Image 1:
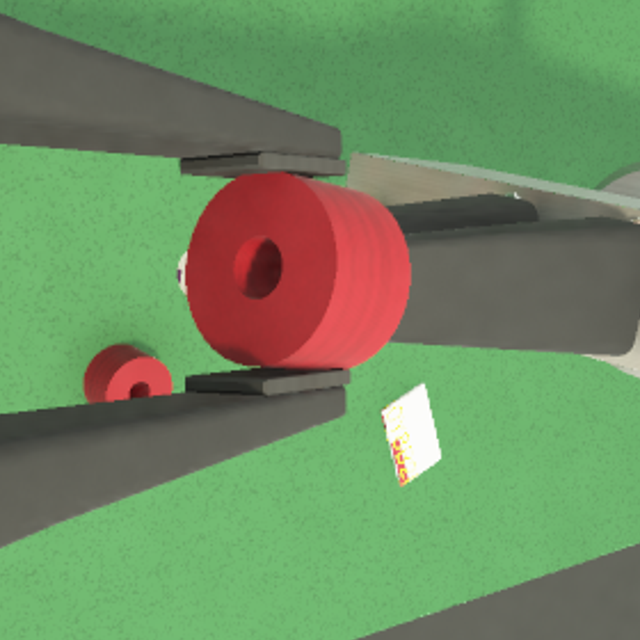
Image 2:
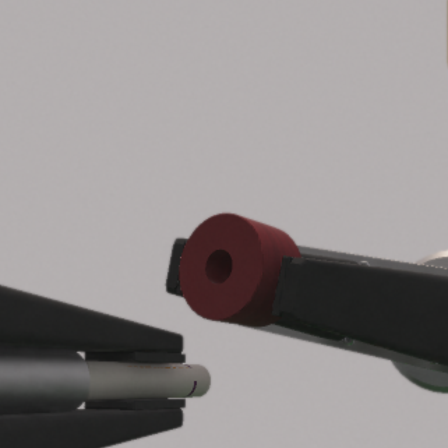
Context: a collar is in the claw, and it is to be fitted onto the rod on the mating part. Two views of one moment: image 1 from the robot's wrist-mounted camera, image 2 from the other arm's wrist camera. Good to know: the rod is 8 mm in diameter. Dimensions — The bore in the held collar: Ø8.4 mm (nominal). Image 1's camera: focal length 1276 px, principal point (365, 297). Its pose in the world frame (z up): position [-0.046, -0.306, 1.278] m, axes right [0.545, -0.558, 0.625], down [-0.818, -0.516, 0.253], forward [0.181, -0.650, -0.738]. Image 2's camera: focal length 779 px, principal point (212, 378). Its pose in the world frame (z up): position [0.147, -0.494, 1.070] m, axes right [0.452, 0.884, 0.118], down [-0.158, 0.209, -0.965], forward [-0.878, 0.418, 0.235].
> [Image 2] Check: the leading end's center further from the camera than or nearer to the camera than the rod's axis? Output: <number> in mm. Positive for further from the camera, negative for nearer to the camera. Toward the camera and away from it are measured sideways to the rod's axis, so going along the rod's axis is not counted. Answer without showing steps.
-1.6

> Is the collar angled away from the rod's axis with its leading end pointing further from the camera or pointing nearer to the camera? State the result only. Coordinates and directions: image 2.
Further

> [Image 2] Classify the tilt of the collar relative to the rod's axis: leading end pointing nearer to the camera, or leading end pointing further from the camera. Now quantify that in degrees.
Further, 6°

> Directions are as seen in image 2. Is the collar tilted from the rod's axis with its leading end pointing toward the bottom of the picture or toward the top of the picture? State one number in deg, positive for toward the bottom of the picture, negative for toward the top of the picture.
-1

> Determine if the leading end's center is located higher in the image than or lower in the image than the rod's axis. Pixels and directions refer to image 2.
Higher

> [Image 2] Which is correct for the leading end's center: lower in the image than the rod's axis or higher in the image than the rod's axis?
Higher
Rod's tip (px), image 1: (196, 273)
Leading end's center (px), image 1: (335, 279)
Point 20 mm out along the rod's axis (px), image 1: (101, 275)
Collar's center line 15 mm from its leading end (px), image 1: (267, 269)
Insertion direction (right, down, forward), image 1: [0.57, -0.03, 0.82]
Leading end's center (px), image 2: (218, 266)
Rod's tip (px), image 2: (197, 380)
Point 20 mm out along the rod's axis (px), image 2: (240, 380)
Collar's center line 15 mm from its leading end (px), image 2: (255, 275)
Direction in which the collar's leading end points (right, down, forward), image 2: [-0.63, -0.04, -0.77]
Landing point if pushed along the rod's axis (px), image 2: (215, 265)
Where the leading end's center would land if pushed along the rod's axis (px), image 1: (341, 279)
